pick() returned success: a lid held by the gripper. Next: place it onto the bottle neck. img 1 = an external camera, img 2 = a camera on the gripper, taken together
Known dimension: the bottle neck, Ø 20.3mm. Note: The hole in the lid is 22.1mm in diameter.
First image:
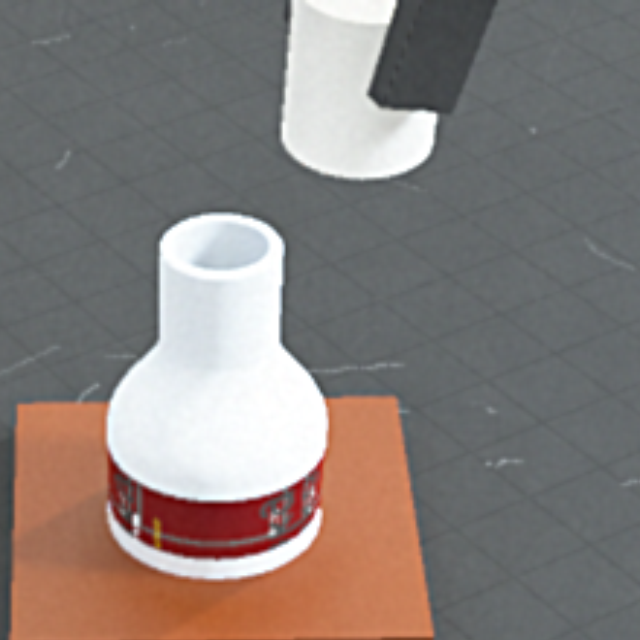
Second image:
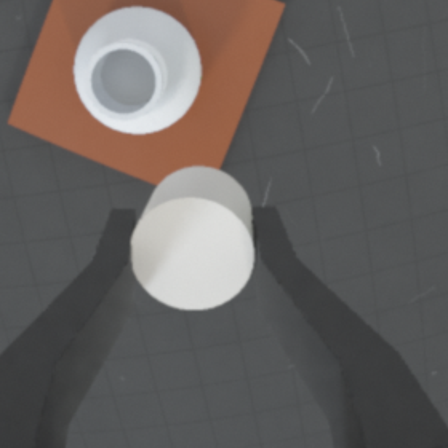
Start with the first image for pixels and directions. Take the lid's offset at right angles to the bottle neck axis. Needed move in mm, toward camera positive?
32.4 mm
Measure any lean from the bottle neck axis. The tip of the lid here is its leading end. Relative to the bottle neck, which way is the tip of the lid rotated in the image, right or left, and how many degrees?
Left, 2 degrees
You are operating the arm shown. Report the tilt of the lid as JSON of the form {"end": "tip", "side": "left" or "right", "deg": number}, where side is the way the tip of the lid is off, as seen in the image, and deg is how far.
{"end": "tip", "side": "left", "deg": 2}
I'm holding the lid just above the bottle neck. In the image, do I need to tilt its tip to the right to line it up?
Yes
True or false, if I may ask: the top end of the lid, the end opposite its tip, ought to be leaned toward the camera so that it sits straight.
False
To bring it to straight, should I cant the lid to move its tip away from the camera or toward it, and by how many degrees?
Tip toward the camera, 3°
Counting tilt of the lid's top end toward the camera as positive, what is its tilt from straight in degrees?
3°
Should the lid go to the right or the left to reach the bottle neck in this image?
The left
